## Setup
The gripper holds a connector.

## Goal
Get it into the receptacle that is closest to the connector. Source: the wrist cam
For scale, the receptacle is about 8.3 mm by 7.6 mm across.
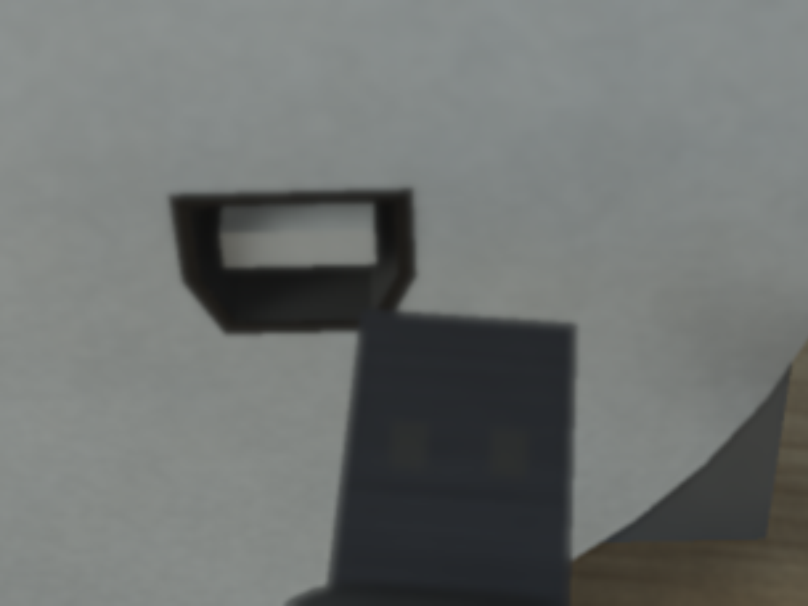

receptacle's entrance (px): (297, 264)
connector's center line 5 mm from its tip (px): (459, 486)
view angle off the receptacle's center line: 51 degrees
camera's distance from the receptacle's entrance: 8.5 cm
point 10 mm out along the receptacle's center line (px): (288, 476)
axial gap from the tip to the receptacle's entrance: 7 mm
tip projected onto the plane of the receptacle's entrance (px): (463, 233)
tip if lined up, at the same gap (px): (291, 398)
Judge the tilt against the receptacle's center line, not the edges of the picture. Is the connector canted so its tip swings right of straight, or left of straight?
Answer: Right
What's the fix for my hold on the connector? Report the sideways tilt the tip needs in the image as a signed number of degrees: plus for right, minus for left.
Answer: -5°
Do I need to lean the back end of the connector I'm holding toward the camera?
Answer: Yes.
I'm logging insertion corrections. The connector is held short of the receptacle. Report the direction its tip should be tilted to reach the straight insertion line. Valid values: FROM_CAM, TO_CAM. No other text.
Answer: FROM_CAM
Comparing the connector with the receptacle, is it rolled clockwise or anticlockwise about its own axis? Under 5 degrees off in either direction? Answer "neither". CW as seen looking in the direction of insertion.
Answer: neither
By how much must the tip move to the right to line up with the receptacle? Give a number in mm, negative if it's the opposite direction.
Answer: -7
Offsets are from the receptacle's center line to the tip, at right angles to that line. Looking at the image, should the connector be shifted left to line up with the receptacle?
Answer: Yes
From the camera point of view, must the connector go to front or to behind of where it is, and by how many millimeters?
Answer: To behind, 2 mm
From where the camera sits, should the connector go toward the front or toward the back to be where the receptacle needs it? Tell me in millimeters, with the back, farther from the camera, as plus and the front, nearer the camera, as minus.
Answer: +2 mm
